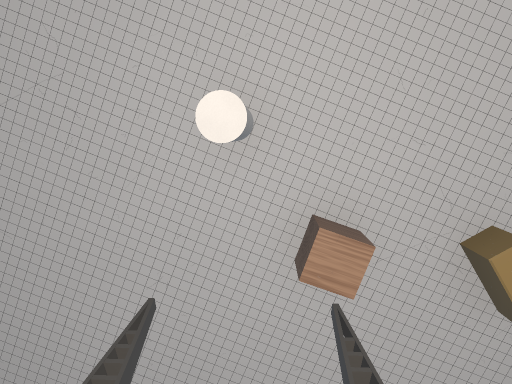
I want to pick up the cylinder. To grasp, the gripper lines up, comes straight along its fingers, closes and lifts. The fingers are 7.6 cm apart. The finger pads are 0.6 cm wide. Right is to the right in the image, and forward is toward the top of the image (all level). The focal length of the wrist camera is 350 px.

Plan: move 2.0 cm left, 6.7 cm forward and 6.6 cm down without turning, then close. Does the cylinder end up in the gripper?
No
